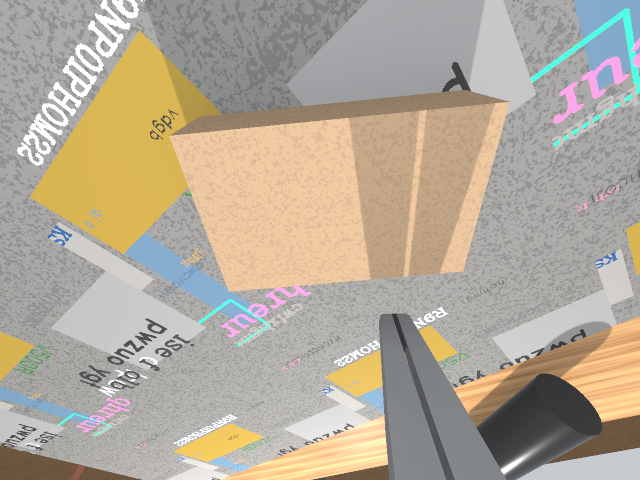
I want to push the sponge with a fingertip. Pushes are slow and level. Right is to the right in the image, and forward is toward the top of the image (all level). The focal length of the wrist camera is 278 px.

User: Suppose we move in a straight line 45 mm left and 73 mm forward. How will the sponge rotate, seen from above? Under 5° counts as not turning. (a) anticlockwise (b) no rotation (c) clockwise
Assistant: c

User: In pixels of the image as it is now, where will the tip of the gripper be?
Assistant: (299, 185)

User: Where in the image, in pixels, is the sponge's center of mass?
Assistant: (338, 198)
